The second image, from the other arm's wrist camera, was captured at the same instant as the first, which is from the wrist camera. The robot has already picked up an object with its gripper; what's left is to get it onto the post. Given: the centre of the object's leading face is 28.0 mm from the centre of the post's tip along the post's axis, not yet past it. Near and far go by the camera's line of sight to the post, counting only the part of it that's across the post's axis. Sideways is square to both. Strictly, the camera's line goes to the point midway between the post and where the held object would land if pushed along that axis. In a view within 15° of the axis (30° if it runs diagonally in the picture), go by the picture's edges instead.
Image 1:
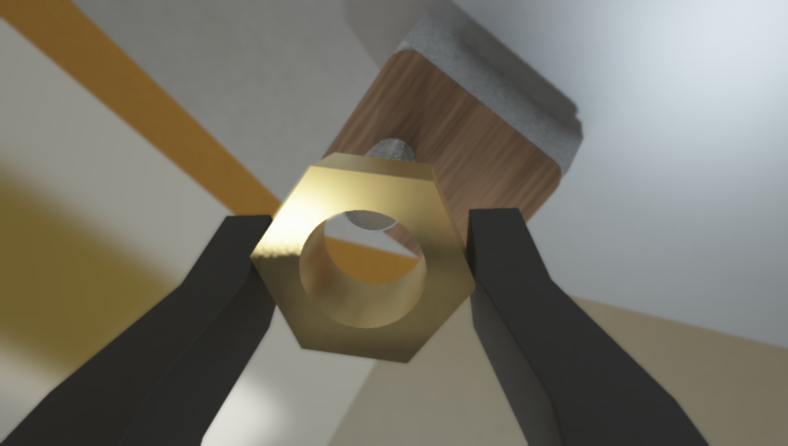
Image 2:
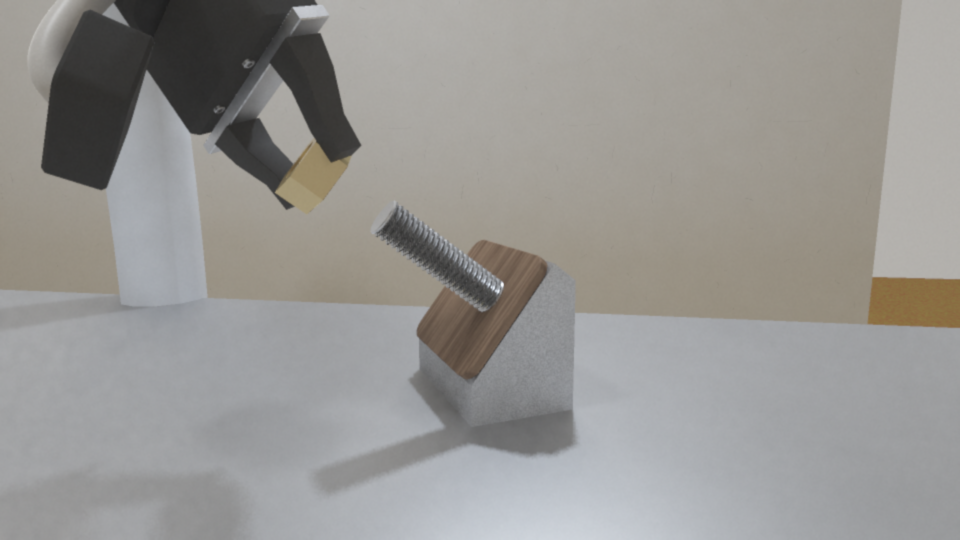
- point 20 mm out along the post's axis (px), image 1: (361, 219)
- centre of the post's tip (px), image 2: (382, 216)
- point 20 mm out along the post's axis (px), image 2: (347, 191)
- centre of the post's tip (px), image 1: (372, 198)
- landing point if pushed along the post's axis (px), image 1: (386, 203)
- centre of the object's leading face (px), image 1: (374, 237)
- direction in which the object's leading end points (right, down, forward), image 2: [0.74, 0.55, 0.39]
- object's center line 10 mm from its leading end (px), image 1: (368, 255)
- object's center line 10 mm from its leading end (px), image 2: (312, 169)
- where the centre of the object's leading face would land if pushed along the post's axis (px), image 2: (378, 217)
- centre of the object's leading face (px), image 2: (330, 182)
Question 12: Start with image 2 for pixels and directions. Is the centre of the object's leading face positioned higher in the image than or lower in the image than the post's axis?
lower
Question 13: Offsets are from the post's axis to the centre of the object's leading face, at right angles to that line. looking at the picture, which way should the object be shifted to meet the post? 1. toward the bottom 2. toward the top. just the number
2
